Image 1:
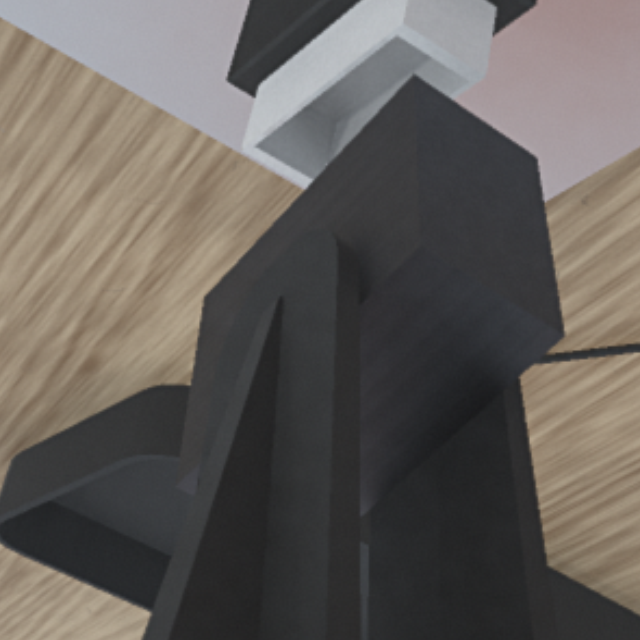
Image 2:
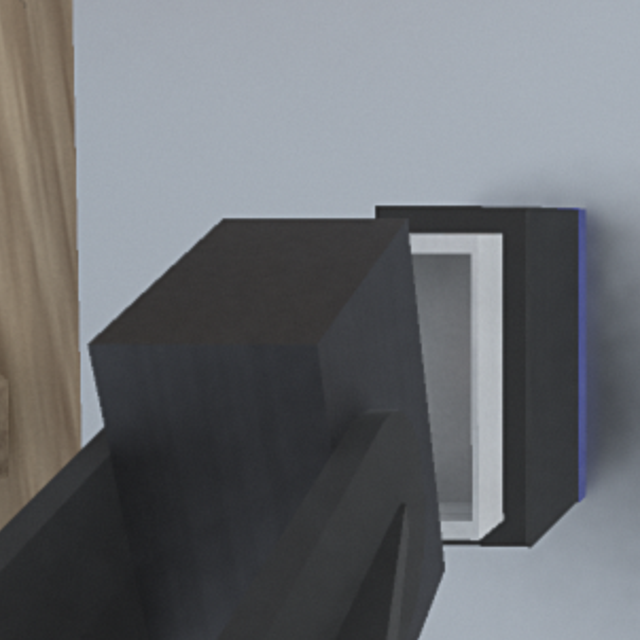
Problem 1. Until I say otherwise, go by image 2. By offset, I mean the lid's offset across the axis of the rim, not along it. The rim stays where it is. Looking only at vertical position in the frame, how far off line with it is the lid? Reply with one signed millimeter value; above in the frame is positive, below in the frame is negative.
+2 mm
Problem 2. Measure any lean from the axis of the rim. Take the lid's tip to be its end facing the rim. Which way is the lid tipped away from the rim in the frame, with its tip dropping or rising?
rising
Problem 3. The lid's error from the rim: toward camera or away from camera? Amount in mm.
Away from camera, 4 mm.
